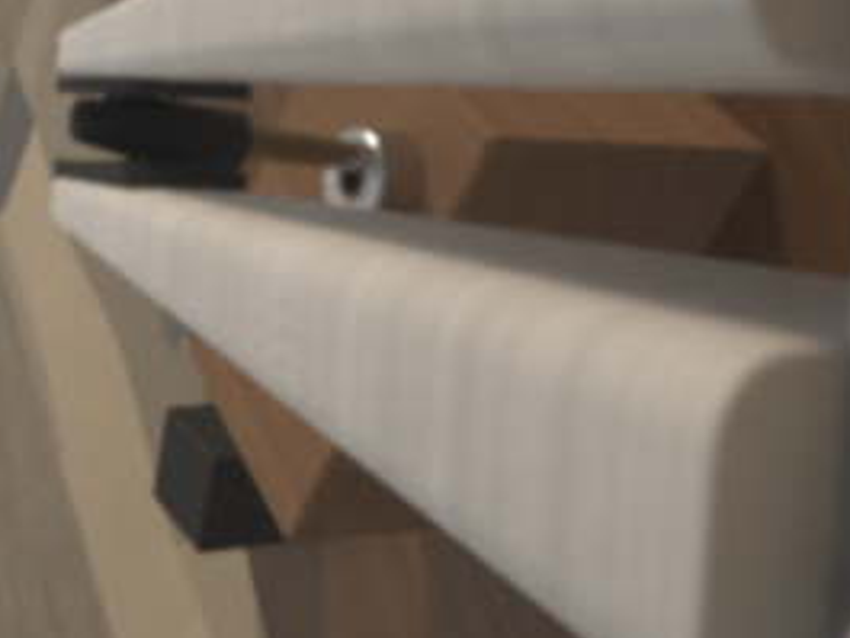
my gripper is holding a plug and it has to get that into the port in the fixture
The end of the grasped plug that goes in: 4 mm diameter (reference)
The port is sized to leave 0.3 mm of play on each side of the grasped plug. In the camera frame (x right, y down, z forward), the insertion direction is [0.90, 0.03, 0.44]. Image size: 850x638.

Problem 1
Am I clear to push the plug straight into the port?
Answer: Not yet. Tilt the plug's tail end 4 degrees toward the bottom of the picture, pivoting on its leading end. Shift the plug 3 mm toward the bottom of the picture and 2 mm away from the viewer. Then slide it straight in.
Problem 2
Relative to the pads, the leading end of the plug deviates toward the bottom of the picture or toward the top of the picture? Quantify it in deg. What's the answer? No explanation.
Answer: 5 degrees down
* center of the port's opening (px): (351, 178)
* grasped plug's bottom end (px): (358, 157)
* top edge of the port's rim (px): (351, 160)
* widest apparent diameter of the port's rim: 36 px
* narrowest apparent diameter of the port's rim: 21 px
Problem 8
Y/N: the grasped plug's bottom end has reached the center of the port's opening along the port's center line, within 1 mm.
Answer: yes
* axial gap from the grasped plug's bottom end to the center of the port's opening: 0 mm
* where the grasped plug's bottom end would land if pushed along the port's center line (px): (360, 157)
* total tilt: 5 degrees
